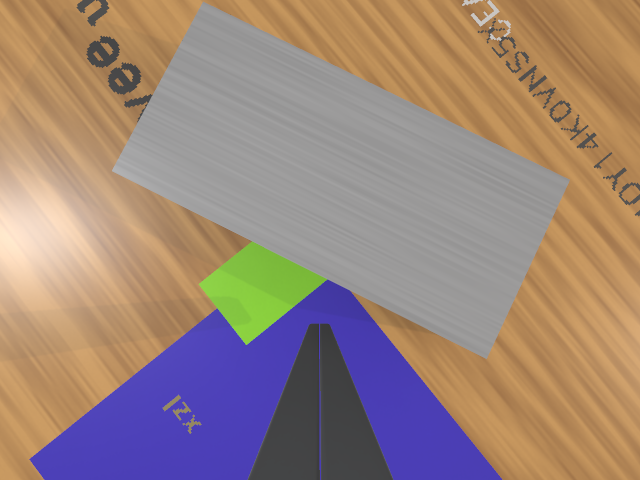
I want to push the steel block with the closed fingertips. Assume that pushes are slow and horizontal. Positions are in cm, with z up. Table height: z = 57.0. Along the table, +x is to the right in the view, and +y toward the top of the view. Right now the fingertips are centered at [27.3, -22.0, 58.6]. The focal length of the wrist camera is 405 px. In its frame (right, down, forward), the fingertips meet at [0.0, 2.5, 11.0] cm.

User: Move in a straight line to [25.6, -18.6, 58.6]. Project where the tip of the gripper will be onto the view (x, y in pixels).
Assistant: [258, 210]

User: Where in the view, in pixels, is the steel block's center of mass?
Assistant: [338, 187]

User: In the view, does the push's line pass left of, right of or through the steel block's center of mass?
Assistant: Left of it

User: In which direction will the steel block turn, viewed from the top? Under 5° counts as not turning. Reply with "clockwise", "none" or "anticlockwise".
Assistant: clockwise

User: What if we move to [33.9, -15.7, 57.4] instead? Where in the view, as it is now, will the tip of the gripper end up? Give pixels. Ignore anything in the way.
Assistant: [532, 121]

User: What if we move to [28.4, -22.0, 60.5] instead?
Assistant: [368, 347]
